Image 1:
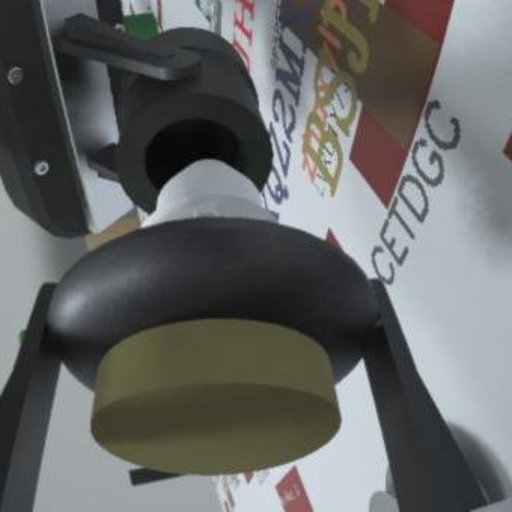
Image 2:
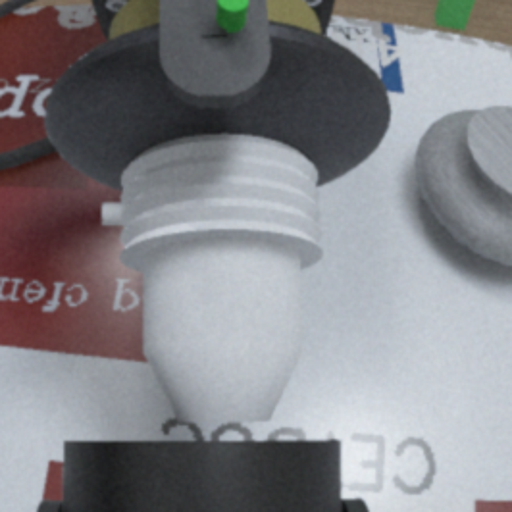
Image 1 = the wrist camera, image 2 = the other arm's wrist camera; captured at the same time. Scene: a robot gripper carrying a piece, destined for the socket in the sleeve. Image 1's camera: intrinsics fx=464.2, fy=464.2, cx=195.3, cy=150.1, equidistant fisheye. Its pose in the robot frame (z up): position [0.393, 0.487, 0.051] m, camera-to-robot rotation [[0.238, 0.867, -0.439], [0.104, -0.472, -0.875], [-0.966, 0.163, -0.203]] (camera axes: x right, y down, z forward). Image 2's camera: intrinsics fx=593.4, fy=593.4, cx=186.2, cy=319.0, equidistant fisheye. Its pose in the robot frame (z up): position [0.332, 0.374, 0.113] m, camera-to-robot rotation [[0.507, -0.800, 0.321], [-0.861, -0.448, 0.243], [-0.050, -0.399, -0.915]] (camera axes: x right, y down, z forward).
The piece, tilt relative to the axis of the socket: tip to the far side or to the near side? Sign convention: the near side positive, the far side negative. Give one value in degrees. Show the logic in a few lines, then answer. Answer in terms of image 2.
Tip at x=224, y=421
30 mm back along its center line: x=220, y=226
If it were straight, that would be at x=221, y=230
The difference has a component of 4.9 px to the near side
At about 2.3 px/mm, that's 4.9 / 2.3 = 2.1 mm
Its back end leans asin(2.1 / 30) = 4° that way, so its tip points to the far side
Answer: -4
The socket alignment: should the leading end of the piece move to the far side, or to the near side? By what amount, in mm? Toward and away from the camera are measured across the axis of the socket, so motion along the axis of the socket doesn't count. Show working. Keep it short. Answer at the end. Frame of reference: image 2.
Image 2: tip at x=224, y=421, socket at x=202, y=442
Image 1: tip at x=208, y=182, socket at x=195, y=165
Let g be the gap along the axis, d the offset away from image 2's camera, and s the offset to the right in image 2
s ≈ 3.2 mm
In image 2 it looks 3.2 mm out along the axis: 1.0 g - 0.01 d = 3.2
In image 1 it looks 2.7 mm across the axis (right is positive): 1.0 d - 0.06 s = 2.7
Solving: g = 3.2 mm, d = 2.9 mm
Answer: 2.9 mm to the near side
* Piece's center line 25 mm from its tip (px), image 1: x=210, y=254
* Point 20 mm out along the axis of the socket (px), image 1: x=201, y=218
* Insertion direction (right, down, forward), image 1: [-0.07, -0.54, 0.84]
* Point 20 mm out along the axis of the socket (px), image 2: x=201, y=306
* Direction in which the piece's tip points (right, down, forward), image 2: [0.01, 0.99, -0.15]
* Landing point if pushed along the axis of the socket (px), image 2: x=224, y=442
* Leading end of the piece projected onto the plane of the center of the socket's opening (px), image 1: x=207, y=174
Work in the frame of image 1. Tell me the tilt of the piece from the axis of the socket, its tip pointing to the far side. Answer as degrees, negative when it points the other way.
1
